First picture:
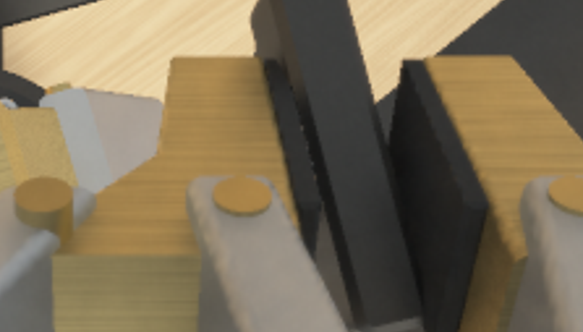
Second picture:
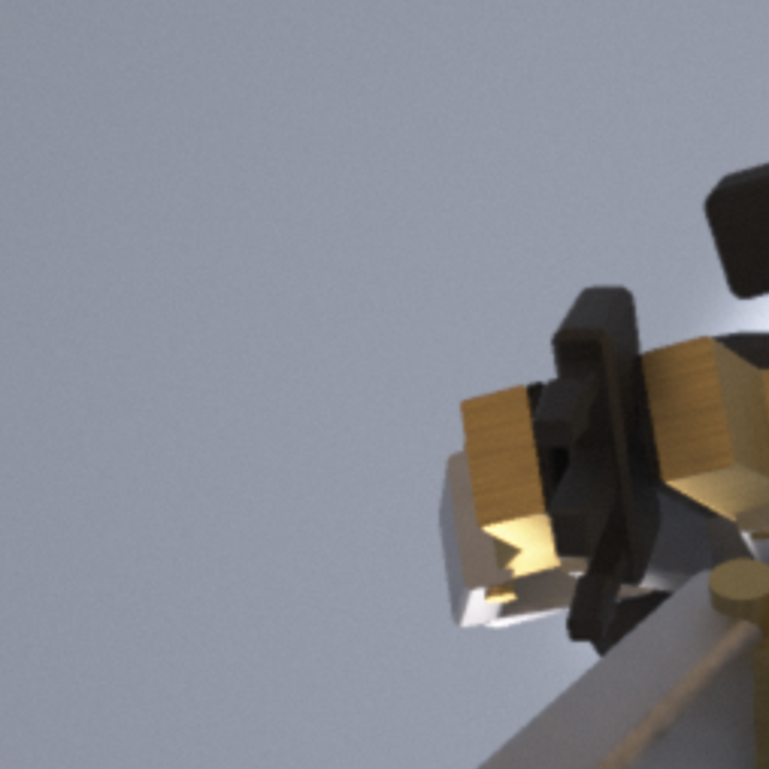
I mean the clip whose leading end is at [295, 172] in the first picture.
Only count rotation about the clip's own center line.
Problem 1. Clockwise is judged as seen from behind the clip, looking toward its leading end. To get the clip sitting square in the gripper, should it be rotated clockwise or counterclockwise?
clockwise
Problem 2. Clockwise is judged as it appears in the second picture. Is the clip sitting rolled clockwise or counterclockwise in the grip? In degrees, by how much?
clockwise, 14°
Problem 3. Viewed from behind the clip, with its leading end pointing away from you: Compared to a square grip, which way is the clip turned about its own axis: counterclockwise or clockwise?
counterclockwise
